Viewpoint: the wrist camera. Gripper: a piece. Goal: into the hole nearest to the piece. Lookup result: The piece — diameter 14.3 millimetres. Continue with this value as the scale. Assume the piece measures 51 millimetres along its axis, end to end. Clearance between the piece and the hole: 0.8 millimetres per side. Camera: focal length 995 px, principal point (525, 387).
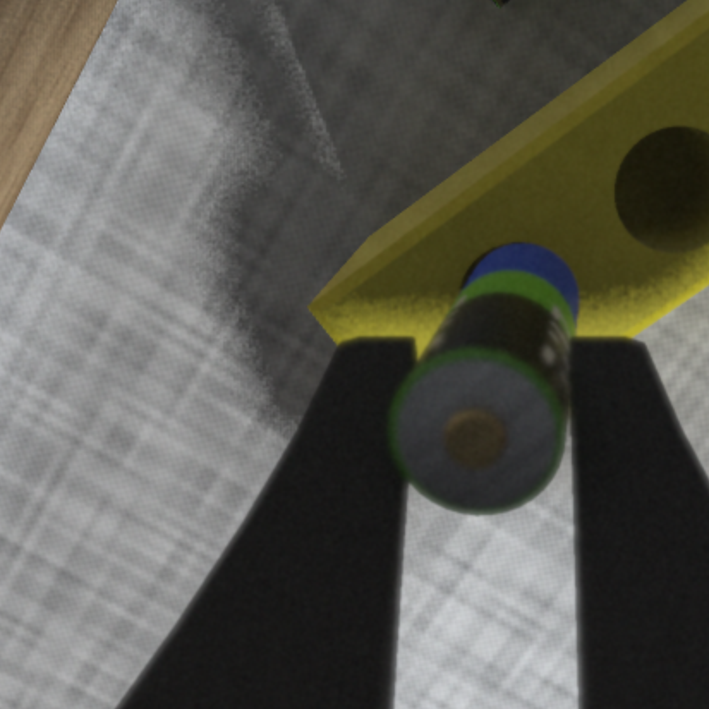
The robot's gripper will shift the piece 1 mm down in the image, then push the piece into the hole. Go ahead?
Not yet. Swing the piece's tail end 5.1° right, pivoting on its leading end. Then make that move, and push it straight in.
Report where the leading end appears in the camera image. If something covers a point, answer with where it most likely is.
(523, 298)
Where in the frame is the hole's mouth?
(518, 302)
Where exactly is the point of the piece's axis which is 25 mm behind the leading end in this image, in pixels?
(505, 351)
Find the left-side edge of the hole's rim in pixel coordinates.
(457, 303)
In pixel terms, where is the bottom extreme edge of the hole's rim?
(518, 361)
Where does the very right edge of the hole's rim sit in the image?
(579, 302)
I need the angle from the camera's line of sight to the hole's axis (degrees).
12.4
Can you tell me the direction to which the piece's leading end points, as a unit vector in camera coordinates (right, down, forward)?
[0.07, -0.31, 0.95]
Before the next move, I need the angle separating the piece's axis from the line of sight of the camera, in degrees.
13.5
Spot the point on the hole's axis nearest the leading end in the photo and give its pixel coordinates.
(518, 307)
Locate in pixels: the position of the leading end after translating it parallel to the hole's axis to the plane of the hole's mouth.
(522, 293)
